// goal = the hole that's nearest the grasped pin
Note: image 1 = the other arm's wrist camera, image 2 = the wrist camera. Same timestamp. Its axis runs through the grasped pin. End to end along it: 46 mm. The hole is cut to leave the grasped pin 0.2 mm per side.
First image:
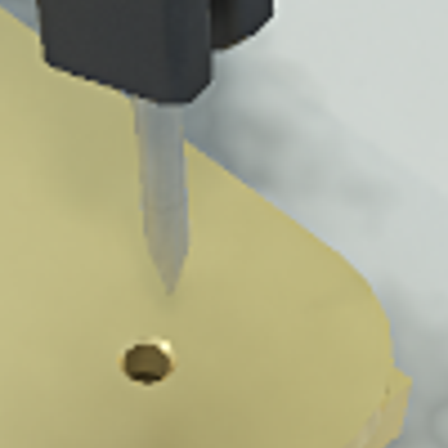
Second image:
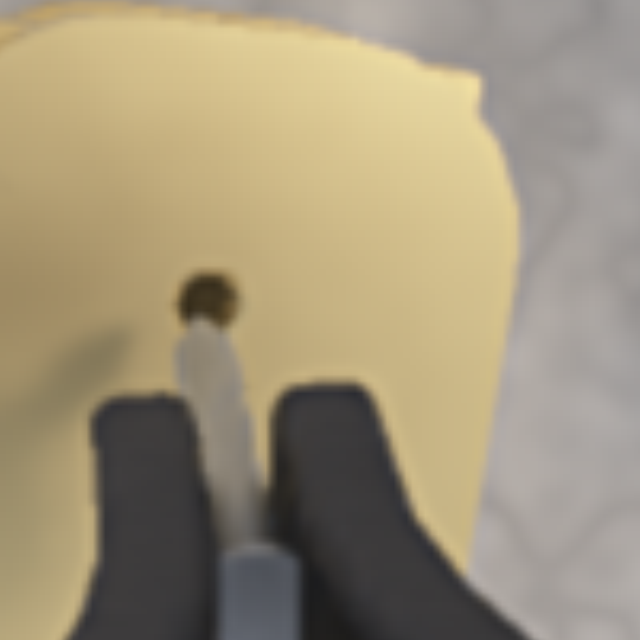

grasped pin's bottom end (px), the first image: (172, 291)
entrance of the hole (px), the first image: (147, 359)
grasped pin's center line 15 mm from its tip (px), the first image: (162, 174)
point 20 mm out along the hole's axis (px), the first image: (157, 237)
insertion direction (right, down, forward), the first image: [-0.02, 0.53, 0.85]
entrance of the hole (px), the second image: (209, 306)
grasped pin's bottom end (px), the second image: (198, 321)
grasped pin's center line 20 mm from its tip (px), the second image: (220, 436)
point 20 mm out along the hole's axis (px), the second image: (257, 358)
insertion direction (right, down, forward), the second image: [-0.08, -0.26, 0.96]
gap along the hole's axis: 9.5 mm
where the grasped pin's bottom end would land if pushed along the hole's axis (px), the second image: (177, 298)
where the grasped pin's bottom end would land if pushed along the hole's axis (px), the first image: (166, 347)
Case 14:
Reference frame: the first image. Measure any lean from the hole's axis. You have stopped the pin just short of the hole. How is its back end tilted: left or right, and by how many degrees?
Left, 7.2°
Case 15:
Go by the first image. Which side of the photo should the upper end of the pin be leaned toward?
The right.
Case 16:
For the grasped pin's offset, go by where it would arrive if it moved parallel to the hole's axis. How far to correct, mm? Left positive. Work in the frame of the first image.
1.9 mm
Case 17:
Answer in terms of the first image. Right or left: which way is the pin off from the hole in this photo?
It's off to the right.
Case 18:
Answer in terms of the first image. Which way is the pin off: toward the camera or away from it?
Away from the camera, 1.7 mm.
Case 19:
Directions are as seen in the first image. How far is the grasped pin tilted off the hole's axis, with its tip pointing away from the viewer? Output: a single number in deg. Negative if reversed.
-10.0
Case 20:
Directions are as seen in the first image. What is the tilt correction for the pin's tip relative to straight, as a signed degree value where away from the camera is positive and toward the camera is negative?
+10.0°
